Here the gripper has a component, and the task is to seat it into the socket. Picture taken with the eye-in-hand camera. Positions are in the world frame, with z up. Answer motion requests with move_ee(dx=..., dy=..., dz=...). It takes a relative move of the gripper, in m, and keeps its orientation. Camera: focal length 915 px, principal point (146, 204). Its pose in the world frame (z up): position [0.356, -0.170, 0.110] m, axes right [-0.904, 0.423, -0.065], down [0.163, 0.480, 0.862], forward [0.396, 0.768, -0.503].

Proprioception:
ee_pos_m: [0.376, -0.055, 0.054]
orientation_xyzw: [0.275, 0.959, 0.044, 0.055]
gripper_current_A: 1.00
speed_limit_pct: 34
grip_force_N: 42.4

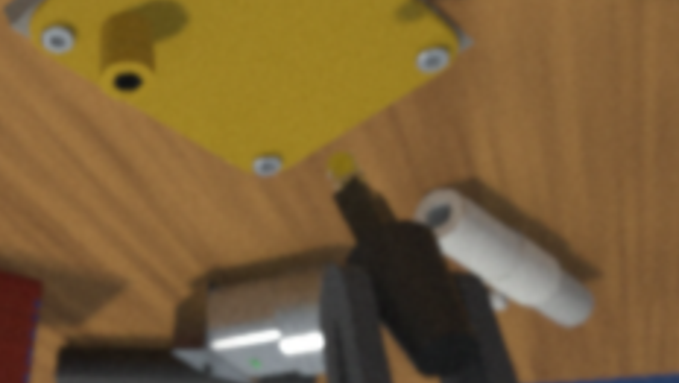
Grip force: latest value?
42.4 N
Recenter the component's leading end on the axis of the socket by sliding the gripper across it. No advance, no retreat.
move_ee(dx=0.028, dy=-0.017, dz=0.003)
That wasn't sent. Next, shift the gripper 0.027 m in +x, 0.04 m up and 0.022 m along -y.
move_ee(dx=0.027, dy=-0.022, dz=0.040)
